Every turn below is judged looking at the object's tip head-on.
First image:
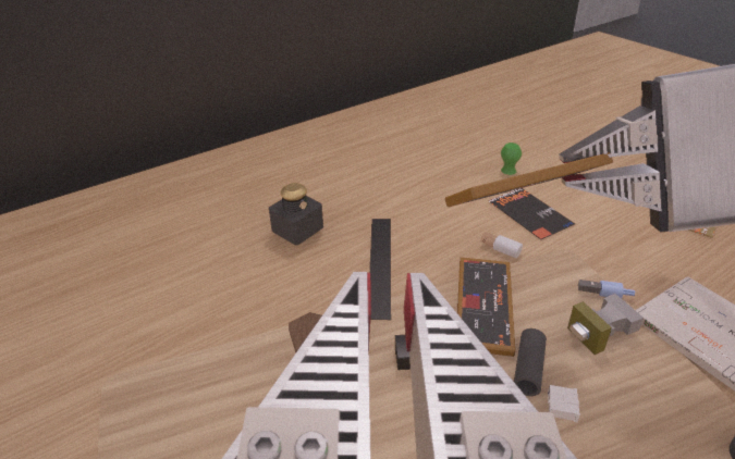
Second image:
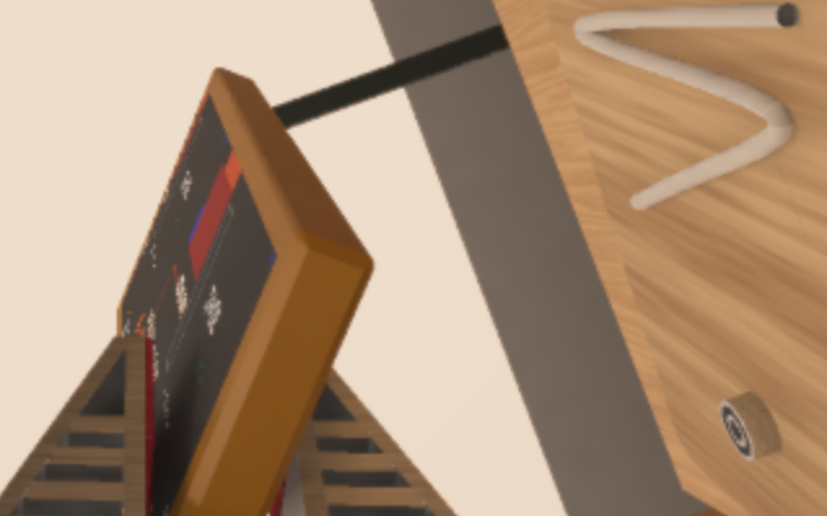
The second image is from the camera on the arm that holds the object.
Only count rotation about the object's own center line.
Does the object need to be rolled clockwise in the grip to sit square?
Yes
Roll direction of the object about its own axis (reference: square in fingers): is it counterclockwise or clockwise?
Counterclockwise
